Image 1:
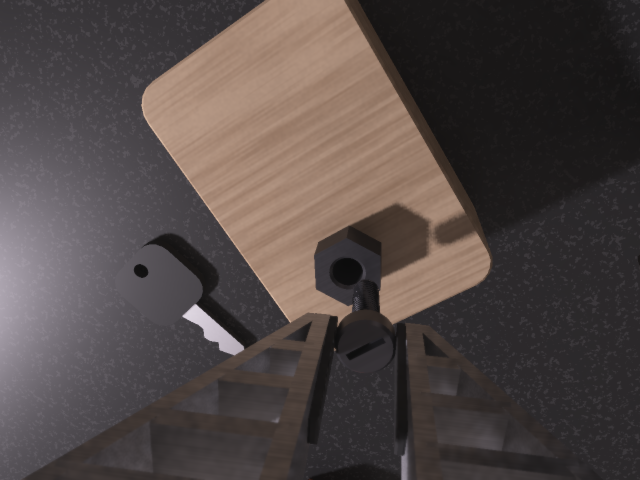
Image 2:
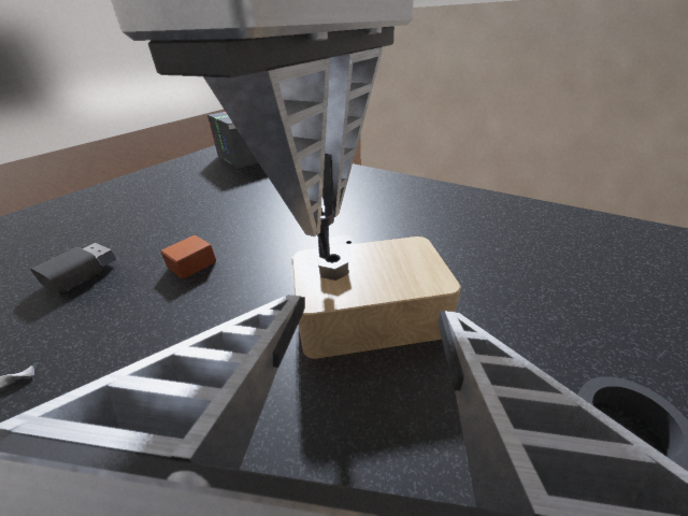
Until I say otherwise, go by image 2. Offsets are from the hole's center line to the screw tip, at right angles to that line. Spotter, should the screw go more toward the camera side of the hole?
No
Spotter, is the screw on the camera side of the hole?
Yes
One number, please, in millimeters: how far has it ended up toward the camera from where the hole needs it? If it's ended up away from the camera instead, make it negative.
+2.5 mm
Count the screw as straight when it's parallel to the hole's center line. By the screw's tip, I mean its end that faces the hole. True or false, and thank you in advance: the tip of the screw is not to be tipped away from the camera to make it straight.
True
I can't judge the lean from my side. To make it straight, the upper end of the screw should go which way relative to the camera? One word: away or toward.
away
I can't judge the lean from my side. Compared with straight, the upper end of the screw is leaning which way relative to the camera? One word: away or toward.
toward
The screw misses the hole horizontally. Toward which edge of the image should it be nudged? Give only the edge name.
right
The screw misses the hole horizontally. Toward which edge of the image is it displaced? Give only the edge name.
left
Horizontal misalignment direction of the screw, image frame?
left
